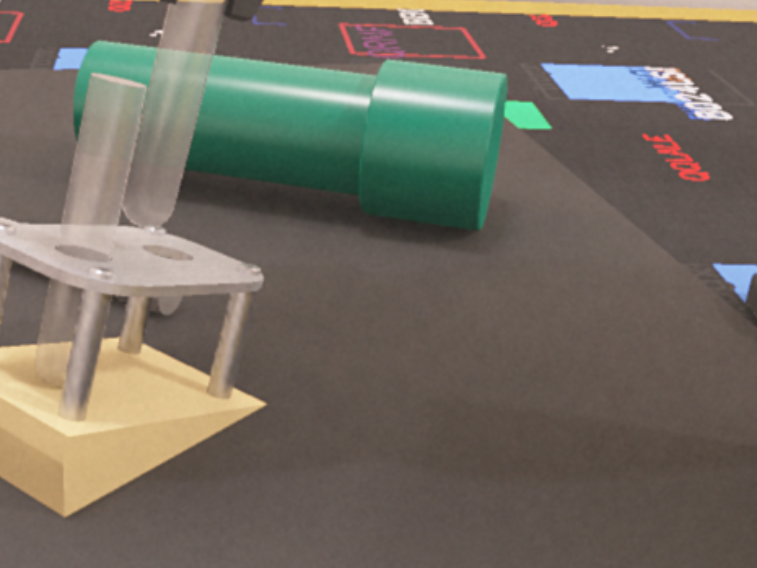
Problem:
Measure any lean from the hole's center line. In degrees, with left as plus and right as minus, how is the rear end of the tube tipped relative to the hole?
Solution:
-2°
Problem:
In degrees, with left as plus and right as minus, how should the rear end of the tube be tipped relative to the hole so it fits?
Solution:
+2°
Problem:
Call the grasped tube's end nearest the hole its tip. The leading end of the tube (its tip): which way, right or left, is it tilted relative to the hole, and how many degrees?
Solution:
Left, 2°
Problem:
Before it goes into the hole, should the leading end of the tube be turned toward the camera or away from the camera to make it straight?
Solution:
toward
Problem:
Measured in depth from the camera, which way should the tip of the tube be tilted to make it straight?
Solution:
Toward the camera
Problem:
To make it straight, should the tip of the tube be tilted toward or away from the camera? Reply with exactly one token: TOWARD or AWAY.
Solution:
TOWARD
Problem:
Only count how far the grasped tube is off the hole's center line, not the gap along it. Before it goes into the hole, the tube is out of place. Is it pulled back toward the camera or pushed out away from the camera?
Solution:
Pulled back
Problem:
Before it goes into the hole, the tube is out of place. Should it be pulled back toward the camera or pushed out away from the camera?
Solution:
Pushed out
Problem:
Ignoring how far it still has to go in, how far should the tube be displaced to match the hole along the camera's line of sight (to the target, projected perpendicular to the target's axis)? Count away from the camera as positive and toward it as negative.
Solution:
+7 mm
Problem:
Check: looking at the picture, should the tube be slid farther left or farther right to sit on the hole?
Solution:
Farther right
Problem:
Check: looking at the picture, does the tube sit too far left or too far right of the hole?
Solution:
Too far left
